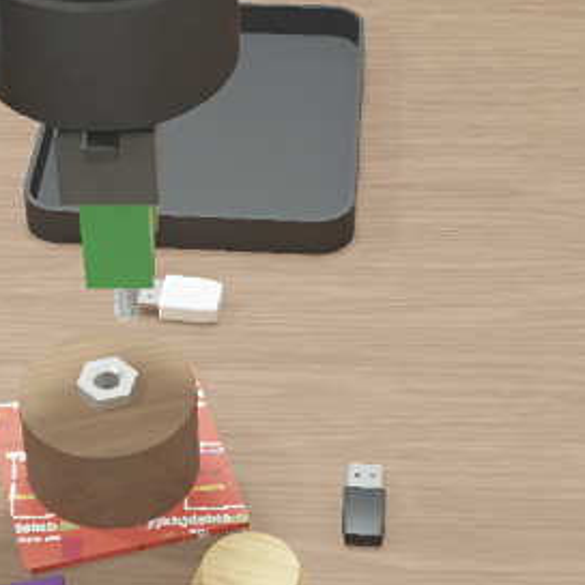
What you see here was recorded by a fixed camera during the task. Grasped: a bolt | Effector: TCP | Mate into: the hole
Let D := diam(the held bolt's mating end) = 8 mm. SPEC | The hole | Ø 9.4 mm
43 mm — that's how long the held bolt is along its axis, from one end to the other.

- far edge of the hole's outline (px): [106, 368]
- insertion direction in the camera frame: [0.04, 0.81, 0.59]
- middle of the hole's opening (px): [107, 377]
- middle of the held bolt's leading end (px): [127, 313]
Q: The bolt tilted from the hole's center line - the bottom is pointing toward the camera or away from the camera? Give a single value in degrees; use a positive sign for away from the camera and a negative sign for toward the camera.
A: 1
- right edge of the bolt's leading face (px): [138, 312]
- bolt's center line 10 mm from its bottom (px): [125, 292]
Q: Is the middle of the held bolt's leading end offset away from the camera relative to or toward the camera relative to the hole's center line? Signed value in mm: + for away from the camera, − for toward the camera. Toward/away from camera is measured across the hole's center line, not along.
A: -0.7
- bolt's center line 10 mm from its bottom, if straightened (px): [125, 291]
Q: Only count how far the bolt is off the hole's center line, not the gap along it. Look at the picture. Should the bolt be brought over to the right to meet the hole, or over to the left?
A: left
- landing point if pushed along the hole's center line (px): [131, 377]
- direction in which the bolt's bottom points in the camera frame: [0.04, 0.80, 0.60]
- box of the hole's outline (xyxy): [93, 368, 120, 387]
